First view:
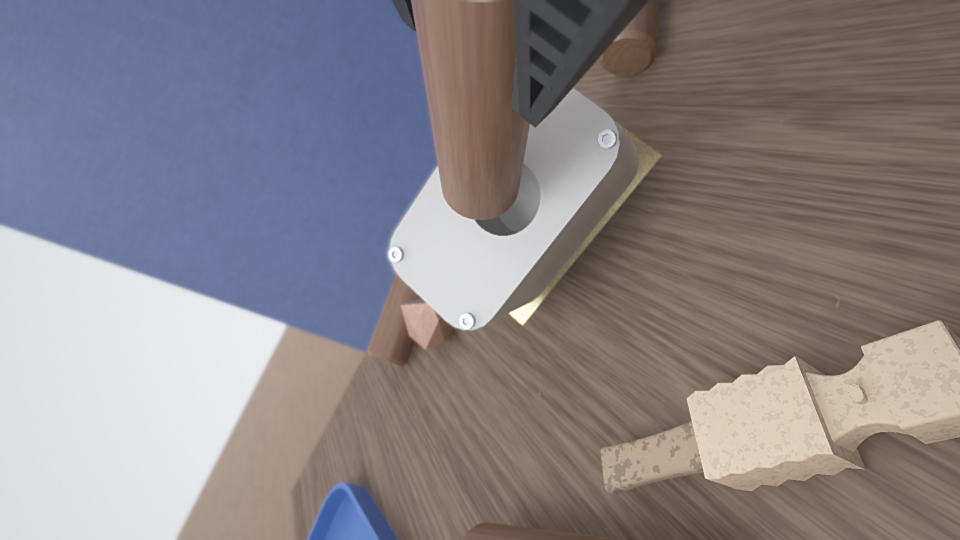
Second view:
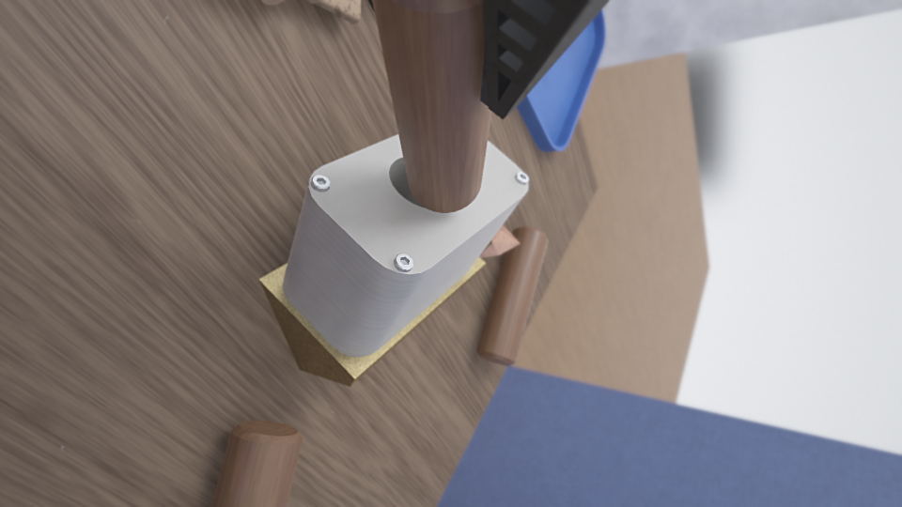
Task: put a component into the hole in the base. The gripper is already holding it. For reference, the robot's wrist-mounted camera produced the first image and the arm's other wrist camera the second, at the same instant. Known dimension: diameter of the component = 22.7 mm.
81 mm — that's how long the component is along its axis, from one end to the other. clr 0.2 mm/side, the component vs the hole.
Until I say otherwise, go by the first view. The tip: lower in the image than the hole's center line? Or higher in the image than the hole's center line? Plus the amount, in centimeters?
0.20 cm higher
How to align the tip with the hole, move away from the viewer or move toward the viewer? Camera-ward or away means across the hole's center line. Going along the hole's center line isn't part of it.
Toward
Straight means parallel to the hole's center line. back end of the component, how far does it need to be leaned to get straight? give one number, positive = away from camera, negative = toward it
+20°
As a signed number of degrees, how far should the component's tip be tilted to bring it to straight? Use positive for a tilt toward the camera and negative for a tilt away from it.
+20°
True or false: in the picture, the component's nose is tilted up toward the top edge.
False
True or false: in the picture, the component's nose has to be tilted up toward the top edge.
True
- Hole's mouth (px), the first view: (503, 197)
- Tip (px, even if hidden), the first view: (480, 187)
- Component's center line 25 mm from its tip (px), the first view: (480, 140)
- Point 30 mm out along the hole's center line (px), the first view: (459, 191)
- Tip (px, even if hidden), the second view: (445, 181)
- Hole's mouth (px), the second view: (423, 181)
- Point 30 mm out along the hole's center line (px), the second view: (462, 105)
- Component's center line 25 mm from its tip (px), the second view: (443, 139)
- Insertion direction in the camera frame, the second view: [-0.39, 0.59, 0.70]
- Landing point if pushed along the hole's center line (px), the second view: (438, 192)
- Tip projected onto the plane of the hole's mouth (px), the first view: (487, 188)
